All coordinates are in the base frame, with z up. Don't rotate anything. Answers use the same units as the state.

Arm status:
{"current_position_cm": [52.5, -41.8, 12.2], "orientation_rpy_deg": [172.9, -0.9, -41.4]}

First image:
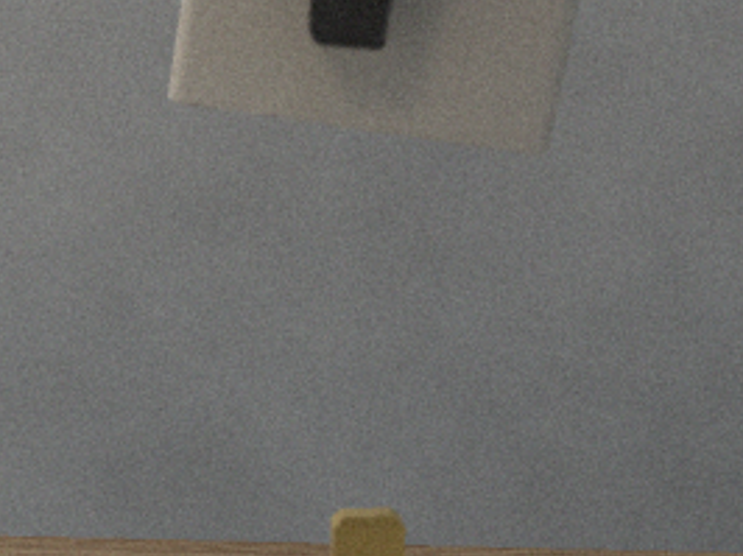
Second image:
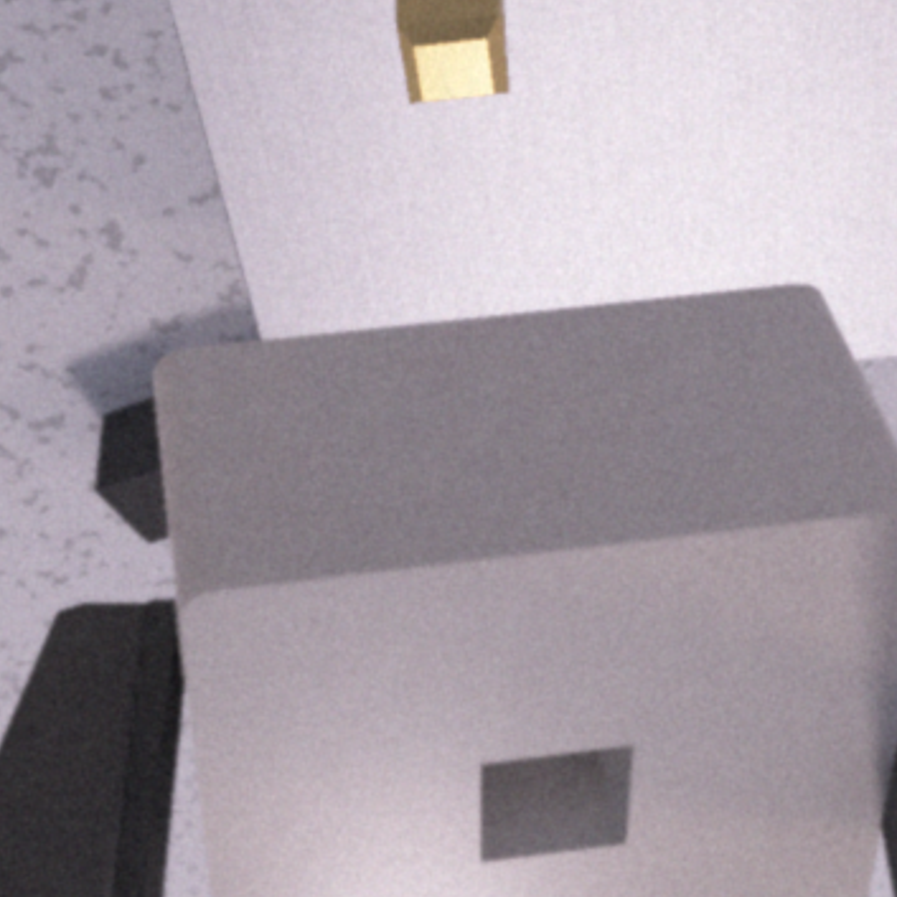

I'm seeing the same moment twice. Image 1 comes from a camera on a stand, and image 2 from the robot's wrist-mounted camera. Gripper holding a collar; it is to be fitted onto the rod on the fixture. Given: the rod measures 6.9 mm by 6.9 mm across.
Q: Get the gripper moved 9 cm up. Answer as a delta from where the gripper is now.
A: [0.0, 0.0, 9.0]
